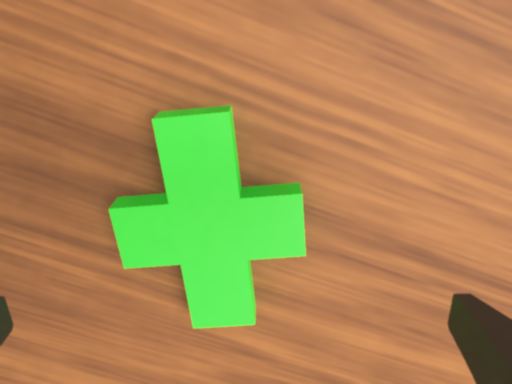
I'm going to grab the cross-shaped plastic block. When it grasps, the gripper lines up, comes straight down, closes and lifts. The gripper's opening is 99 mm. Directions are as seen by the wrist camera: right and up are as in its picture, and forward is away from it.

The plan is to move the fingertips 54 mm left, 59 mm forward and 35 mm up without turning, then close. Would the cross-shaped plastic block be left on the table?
Yes

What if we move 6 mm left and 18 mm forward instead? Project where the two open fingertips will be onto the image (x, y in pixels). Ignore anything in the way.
(23, 292) and (395, 290)

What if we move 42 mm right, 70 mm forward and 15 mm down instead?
(220, 299) and (475, 298)
